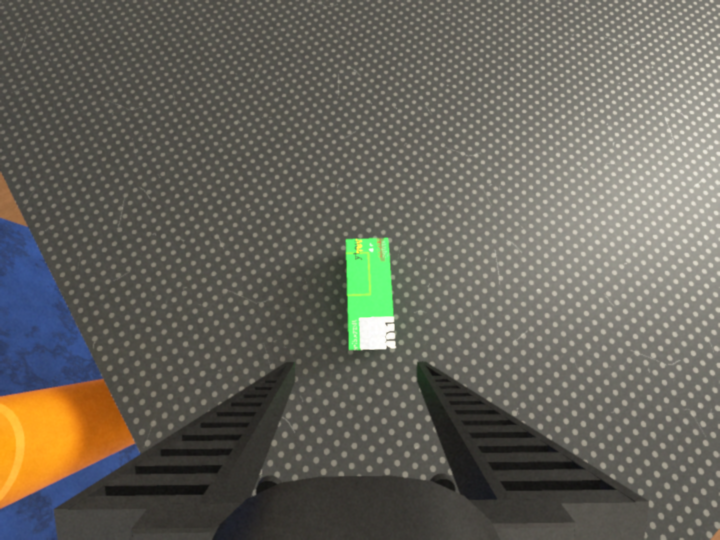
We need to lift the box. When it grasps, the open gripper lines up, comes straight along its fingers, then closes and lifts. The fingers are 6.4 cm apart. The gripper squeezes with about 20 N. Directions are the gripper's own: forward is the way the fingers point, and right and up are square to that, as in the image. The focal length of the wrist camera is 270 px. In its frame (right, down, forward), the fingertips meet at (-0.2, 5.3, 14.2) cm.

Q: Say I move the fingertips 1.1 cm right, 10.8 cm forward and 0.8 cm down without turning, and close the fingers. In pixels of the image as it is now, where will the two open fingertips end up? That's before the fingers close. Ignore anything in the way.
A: (333, 322) and (402, 322)

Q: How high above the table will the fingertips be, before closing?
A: 1.0 cm

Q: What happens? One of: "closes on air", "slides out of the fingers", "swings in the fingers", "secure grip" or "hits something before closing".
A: secure grip
